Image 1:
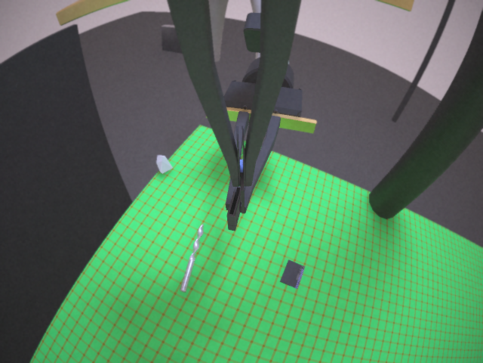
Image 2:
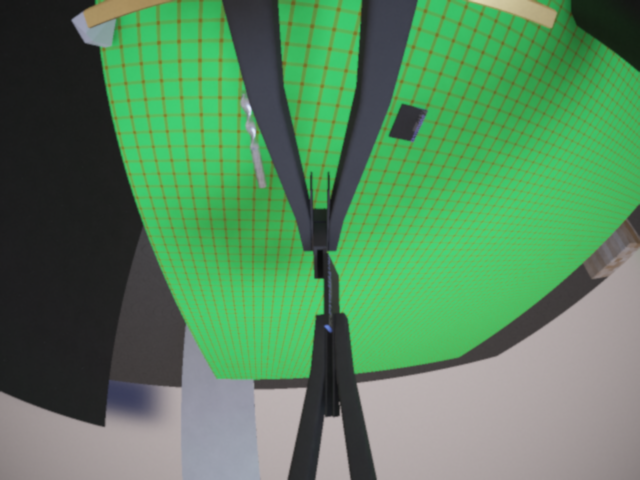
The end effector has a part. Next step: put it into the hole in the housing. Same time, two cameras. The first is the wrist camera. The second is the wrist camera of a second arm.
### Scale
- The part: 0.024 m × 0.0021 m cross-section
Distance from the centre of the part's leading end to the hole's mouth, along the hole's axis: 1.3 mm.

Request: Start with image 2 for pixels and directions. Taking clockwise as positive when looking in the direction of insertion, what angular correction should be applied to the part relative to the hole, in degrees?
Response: 14°

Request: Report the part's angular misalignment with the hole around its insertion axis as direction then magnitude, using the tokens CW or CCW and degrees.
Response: CCW 14

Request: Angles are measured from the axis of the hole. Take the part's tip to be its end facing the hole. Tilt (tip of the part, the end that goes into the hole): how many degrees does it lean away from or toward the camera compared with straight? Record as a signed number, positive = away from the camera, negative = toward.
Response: -6°

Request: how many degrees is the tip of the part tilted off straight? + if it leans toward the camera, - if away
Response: +6°

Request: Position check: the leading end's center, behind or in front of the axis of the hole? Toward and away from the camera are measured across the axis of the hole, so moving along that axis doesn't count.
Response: In front

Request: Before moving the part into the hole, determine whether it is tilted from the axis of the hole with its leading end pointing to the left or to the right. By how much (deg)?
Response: 1° right

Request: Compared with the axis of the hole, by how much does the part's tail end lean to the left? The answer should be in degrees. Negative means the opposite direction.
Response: 1

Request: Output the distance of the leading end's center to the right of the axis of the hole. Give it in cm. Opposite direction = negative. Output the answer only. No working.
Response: 0.56

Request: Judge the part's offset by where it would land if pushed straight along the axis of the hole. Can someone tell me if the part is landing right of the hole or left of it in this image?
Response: It's landing right of it.
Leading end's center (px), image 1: (242, 199)
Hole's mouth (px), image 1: (235, 200)
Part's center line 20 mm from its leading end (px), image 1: (242, 184)
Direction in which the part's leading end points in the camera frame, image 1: [0.02, 0.55, 0.83]
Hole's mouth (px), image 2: (319, 264)
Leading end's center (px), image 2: (331, 265)
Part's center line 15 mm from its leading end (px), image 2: (332, 295)
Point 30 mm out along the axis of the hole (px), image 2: (319, 324)
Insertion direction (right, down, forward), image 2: [0.00, -0.80, 0.61]
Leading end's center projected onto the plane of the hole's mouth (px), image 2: (331, 262)
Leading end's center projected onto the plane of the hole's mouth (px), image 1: (242, 199)

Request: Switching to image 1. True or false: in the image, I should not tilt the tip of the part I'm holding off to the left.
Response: False

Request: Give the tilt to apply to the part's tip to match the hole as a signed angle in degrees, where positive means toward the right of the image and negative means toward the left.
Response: -2°

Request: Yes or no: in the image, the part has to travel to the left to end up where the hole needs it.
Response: Yes
